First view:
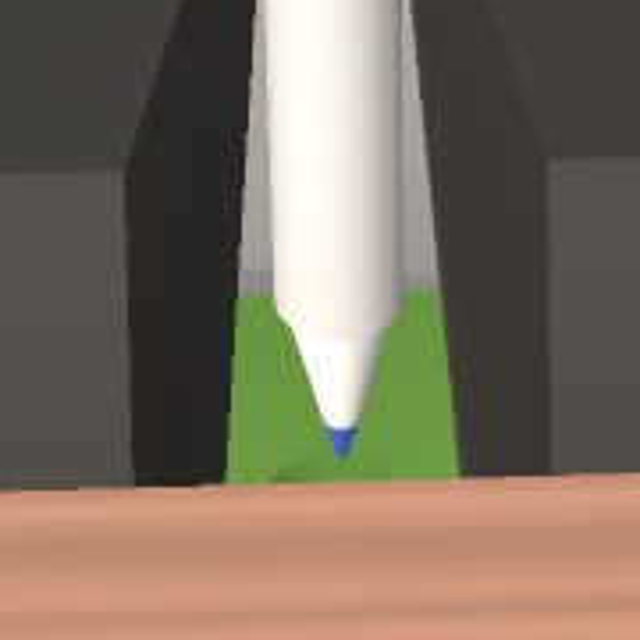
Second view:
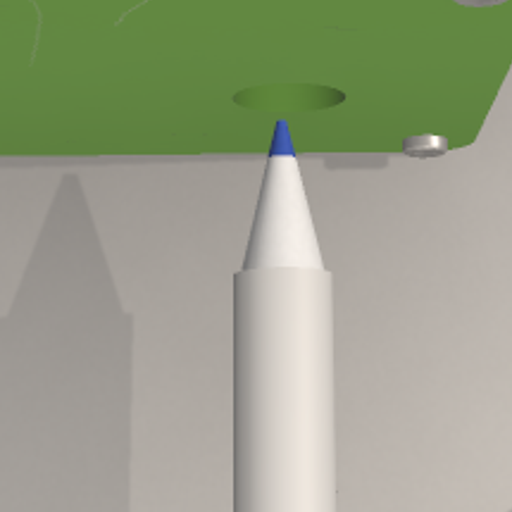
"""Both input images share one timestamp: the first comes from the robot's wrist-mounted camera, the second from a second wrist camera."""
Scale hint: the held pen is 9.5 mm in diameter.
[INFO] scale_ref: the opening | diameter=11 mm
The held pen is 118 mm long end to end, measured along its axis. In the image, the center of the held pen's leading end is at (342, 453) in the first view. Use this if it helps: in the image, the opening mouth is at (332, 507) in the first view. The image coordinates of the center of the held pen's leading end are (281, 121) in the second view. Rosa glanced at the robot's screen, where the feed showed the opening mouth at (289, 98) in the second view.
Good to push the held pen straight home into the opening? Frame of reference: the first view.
No. Shift the held pen 1 mm to the left and 4 mm nearer to the camera. Then slide it straight in.
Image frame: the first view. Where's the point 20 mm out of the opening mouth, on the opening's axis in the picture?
(328, 295)
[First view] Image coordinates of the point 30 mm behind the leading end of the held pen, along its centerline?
(335, 130)
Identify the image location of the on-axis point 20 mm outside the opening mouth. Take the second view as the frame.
(291, 307)
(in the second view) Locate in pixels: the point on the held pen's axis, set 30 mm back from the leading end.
(284, 435)
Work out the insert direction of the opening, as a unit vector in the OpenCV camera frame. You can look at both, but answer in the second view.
[-0.02, -0.95, 0.32]
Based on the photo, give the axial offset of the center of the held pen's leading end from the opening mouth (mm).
1 mm
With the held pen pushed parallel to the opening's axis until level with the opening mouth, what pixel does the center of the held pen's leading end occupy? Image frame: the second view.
(281, 108)
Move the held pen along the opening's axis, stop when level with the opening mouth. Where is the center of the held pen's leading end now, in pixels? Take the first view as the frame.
(342, 466)
